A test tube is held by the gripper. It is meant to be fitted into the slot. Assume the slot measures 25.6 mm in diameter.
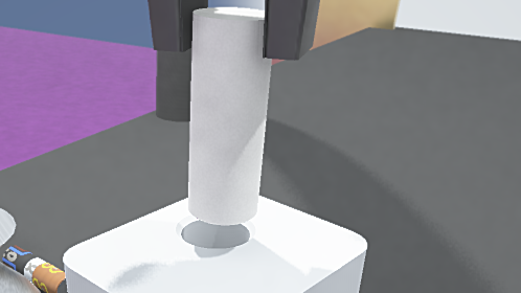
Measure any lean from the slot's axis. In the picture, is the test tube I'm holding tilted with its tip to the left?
Yes
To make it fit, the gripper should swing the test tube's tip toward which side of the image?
Right
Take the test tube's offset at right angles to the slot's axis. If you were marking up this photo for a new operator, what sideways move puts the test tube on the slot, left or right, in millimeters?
Left, 2.2 mm
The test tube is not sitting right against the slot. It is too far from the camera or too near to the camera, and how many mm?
Too near to the camera, by 9.7 mm.
